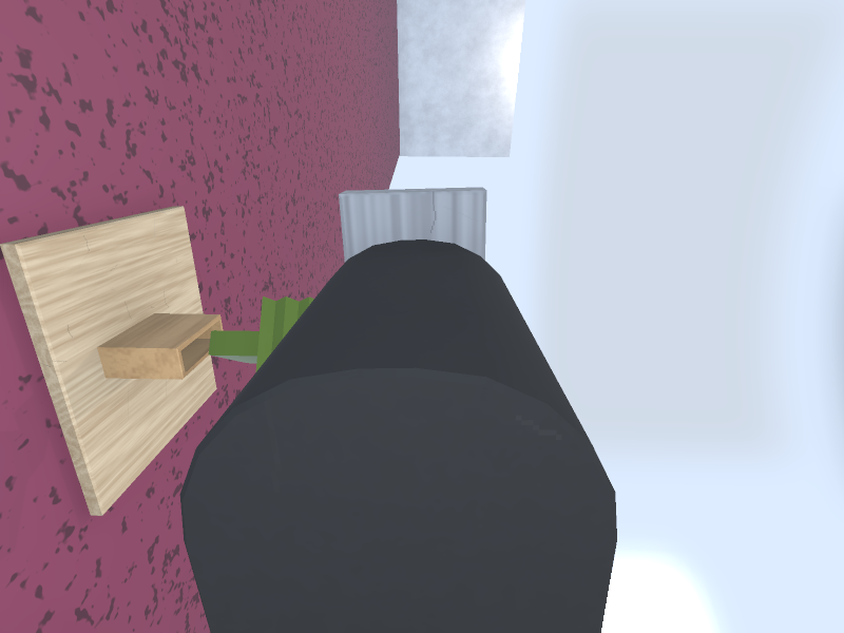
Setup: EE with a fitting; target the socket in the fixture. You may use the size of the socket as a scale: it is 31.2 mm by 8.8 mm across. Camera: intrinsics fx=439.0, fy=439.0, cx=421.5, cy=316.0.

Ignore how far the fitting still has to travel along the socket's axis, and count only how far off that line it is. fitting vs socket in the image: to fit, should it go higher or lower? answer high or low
high

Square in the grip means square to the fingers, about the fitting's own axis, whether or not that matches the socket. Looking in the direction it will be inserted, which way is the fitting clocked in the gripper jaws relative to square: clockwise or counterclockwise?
Clockwise

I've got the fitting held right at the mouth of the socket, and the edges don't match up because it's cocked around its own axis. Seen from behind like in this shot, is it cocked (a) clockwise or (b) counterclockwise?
a

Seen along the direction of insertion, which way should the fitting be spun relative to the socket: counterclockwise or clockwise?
It should be spun counterclockwise.

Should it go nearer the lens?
No

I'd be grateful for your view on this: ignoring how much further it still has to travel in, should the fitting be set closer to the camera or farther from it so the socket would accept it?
farther

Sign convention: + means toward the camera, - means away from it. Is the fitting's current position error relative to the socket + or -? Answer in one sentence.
The error is +.
